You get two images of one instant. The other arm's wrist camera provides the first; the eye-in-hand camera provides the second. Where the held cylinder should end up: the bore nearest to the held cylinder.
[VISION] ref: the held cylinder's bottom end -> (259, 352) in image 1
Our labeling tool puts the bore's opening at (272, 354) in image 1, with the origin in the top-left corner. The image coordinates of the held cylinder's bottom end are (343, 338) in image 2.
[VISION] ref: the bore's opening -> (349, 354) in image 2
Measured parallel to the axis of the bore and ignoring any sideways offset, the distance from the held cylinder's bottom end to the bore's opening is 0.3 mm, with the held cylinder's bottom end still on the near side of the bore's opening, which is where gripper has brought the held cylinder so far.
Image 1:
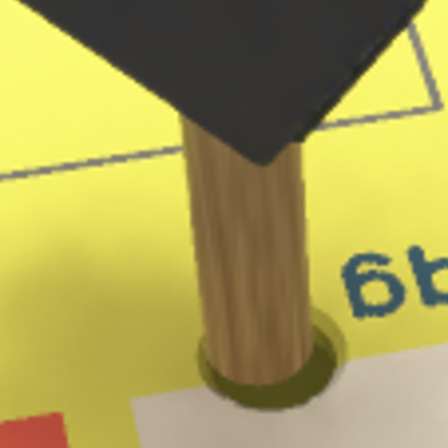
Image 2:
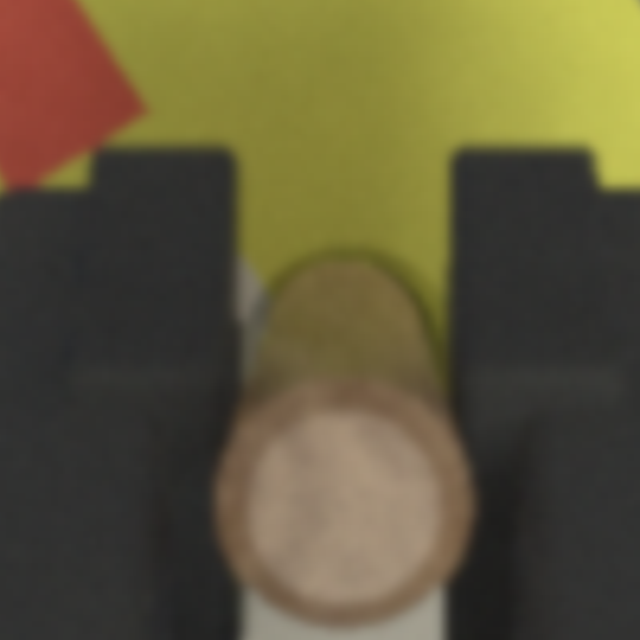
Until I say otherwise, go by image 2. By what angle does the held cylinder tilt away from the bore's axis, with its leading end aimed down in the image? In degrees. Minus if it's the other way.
-1
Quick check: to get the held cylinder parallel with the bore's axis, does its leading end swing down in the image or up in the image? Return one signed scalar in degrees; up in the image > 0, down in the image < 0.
-1
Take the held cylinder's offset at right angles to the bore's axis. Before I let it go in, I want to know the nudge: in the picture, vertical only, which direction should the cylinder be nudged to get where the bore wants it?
Down
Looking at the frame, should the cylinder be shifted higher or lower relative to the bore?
Lower
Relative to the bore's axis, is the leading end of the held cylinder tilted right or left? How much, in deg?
right, 2°
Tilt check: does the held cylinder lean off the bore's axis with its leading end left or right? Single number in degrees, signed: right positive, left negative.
+2
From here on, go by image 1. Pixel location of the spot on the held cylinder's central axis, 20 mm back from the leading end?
(245, 189)
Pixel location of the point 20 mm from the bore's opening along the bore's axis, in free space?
(257, 184)
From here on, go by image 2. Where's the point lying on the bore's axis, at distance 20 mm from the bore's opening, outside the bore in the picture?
(361, 378)
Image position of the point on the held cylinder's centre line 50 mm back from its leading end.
(343, 429)
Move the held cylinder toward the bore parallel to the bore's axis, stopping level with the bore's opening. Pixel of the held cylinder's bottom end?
(343, 337)
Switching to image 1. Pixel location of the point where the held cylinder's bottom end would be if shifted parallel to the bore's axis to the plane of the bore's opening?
(259, 354)
